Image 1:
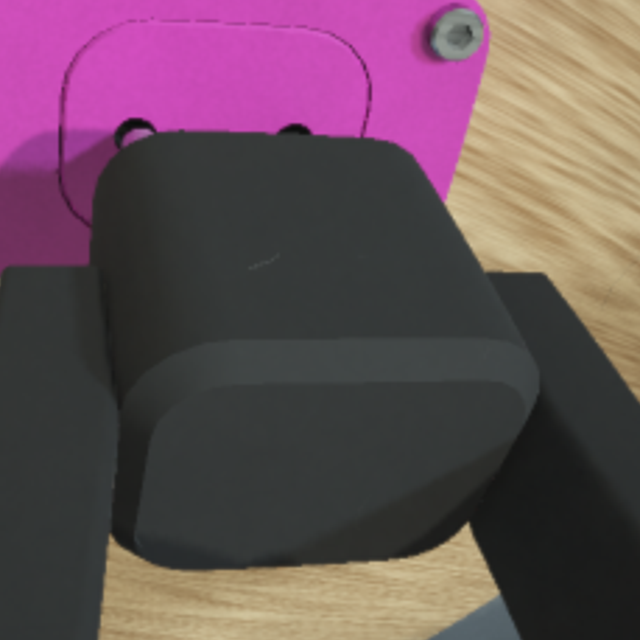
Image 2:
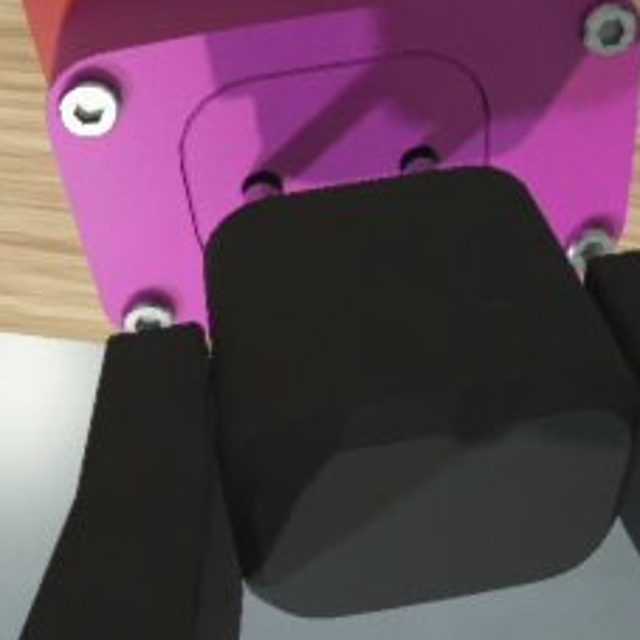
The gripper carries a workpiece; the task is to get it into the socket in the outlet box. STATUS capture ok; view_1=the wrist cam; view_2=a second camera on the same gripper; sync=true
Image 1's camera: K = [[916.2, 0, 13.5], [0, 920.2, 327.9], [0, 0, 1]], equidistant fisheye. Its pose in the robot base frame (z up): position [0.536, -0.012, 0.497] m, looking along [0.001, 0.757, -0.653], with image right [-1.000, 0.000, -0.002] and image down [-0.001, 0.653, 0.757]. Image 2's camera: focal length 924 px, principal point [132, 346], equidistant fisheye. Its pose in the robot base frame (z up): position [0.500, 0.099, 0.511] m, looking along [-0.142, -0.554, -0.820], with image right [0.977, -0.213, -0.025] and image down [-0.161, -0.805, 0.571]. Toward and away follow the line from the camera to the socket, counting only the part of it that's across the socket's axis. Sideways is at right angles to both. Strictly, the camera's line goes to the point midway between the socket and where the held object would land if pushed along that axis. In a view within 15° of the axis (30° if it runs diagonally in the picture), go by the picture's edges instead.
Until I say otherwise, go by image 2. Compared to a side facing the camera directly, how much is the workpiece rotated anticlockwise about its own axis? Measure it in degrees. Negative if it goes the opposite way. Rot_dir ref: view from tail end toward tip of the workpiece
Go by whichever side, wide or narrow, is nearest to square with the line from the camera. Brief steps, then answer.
Across its tip, its midline runs from [243, 200] to [437, 169]
Square to the camera, that would run from [247, 215] to [434, 153]
So it's rolled about 11° clockwise
Answer: -11
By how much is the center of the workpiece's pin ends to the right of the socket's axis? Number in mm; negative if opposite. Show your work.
Tip at [341, 184], socket at [341, 175]
Gap along the axis ≈ 1.6 mm
Pushed straight in, it lands at [338, 176]
Its miss has a component of 2.9 px to the left
Scale that way ≈ 8.44 px/mm
Offset = 2.9 / 8.44 = 0.3 mm
Answer: -0.3
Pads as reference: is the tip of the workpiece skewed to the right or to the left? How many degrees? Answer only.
0°
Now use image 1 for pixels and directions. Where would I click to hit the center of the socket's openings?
[216, 138]
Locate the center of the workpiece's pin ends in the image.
[221, 145]
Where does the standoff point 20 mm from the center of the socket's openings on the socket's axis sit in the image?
[251, 240]
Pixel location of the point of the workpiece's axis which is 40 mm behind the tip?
[305, 399]
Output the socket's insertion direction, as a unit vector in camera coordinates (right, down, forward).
[0.00, -0.66, 0.75]
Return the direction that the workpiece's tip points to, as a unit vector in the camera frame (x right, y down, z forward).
[0.00, -0.67, 0.74]
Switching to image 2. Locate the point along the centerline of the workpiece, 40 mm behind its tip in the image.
[422, 442]
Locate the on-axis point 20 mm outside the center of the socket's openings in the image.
[377, 281]
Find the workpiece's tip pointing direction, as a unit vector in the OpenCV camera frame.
[0.00, -0.67, 0.74]
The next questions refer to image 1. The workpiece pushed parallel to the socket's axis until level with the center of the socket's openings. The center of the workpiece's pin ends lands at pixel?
[218, 138]
